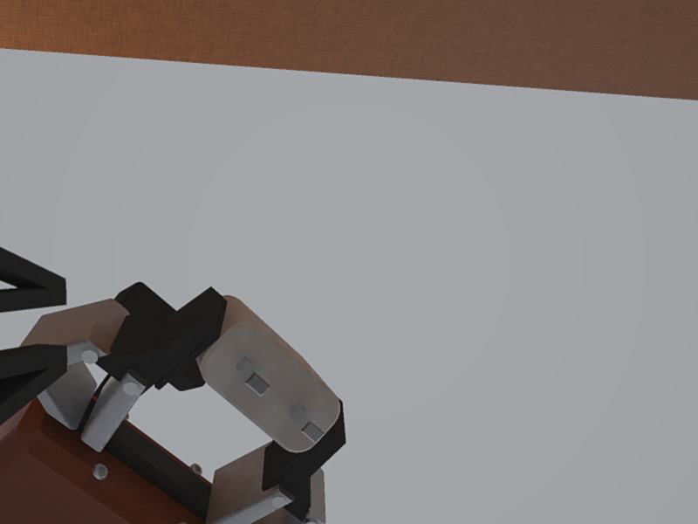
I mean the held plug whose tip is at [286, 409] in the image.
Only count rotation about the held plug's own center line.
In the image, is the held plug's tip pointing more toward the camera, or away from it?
toward

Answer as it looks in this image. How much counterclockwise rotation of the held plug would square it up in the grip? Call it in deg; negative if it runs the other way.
1
